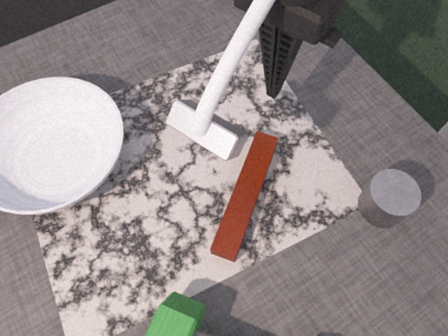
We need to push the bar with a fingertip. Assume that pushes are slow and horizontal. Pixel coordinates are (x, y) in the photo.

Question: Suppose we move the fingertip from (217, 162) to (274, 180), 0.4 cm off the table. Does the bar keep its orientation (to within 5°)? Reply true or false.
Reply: false
